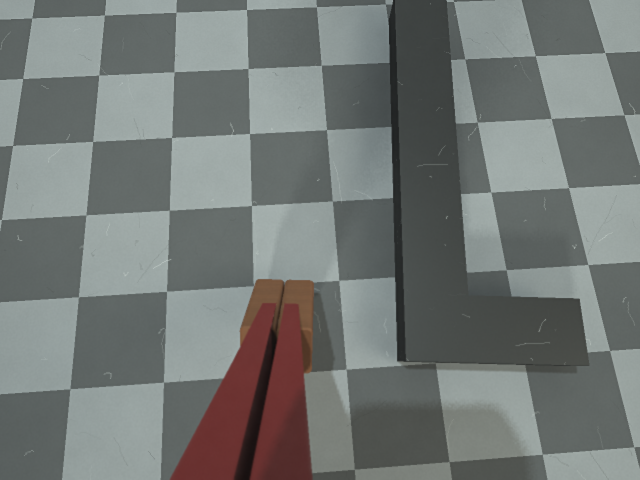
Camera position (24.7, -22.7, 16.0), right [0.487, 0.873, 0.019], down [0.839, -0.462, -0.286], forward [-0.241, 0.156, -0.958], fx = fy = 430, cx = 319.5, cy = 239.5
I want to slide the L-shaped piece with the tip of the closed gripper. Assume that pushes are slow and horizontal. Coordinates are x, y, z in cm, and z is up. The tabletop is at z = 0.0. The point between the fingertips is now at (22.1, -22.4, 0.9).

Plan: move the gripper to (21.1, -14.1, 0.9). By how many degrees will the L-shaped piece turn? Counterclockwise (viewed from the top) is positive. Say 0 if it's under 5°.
0

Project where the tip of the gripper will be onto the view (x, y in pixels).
(460, 171)

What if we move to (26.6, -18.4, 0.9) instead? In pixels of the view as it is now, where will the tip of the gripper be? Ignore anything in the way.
(450, 356)

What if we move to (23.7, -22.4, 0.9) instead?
(306, 338)

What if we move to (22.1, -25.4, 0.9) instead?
(206, 341)

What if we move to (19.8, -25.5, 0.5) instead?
(179, 285)

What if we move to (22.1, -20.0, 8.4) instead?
(370, 173)
